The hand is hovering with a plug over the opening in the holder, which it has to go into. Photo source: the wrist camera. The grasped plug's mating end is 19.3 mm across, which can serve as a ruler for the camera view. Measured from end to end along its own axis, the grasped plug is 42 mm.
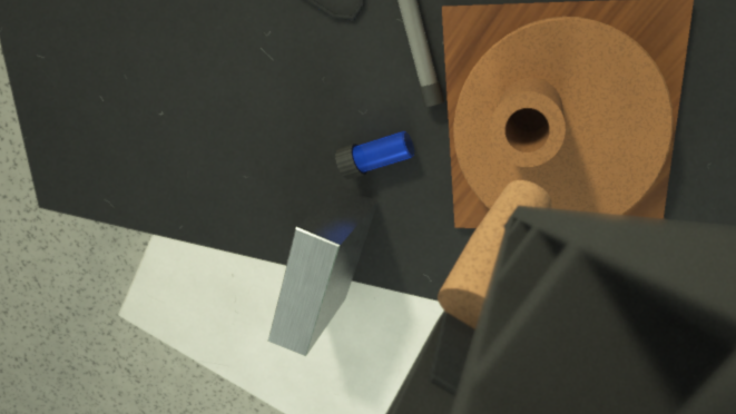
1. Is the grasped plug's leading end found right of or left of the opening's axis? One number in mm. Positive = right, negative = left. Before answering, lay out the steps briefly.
Tip at (527, 198), opening at (527, 130)
Gap along the axis ≈ 81.0 mm
Pushed straight in, it lands at (534, 135)
Its miss has a component of 8.0 px right
Scale that way ≈ 2.25 px/mm
Offset = 8.0 / 2.25 = 3.6 mm
=> 3.6
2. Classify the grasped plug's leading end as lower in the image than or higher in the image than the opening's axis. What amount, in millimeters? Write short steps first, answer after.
Tip at (527, 198), opening at (527, 130)
Gap along the axis ≈ 81.0 mm
Pushed straight in, it lands at (534, 135)
Its miss has a component of 4.9 px down in the image
Scale that way ≈ 2.25 px/mm
Offset = 4.9 / 2.25 = 2.2 mm
=> Lower, 2.2 mm
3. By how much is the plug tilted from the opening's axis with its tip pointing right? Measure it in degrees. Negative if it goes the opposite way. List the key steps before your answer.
Tip at (527, 198)
30 mm back along its center line: (490, 276)
If it were straight, that would be at (523, 240)
The difference has a component of 33.0 px left
At about 3.85 px/mm, that's 33.0 / 3.85 = 8.6 mm
Its rear end leans asin(8.6 / 30) = 17° that way, so its tip points right
=> 17
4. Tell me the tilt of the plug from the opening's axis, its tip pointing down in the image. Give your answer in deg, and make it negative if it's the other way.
-26
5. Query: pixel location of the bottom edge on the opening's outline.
(526, 152)
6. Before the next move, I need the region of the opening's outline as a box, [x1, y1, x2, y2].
[505, 107, 549, 152]
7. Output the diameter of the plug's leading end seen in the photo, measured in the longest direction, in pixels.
50 px
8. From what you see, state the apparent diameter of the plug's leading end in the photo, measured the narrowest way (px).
32 px
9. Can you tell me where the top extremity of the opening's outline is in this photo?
(528, 107)
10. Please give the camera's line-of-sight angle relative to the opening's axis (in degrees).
13 degrees
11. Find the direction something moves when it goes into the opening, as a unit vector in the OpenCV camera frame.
[0.12, -0.44, 0.89]
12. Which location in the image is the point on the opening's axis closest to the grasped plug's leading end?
(516, 191)
